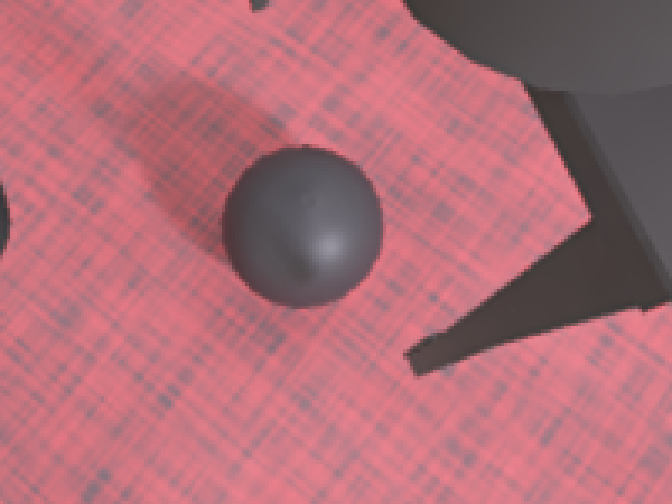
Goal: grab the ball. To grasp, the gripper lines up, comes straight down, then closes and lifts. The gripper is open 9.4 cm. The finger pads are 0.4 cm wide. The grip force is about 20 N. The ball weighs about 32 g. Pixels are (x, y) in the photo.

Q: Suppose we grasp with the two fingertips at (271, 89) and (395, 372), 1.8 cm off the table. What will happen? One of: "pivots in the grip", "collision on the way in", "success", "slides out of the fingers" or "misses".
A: success
